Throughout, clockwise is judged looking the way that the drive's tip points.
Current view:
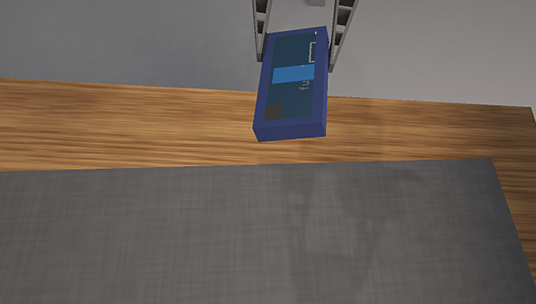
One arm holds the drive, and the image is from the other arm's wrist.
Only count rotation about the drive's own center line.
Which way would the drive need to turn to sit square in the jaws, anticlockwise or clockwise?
anticlockwise
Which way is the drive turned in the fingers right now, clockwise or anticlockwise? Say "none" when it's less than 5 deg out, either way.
clockwise
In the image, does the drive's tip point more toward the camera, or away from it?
toward
